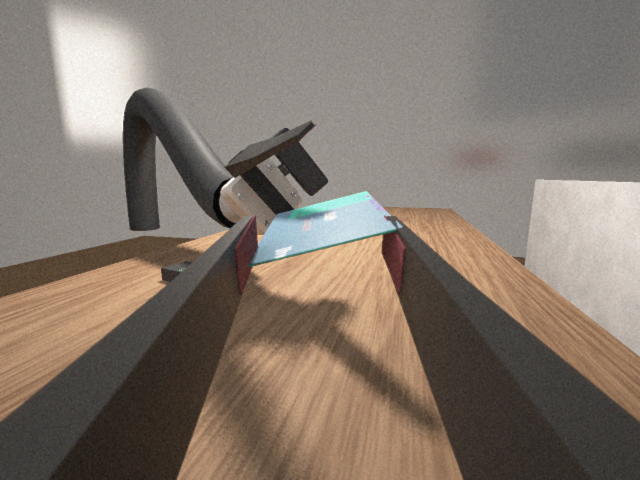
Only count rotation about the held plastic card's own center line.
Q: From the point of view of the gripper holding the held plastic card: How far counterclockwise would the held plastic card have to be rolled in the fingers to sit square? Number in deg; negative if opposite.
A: -14
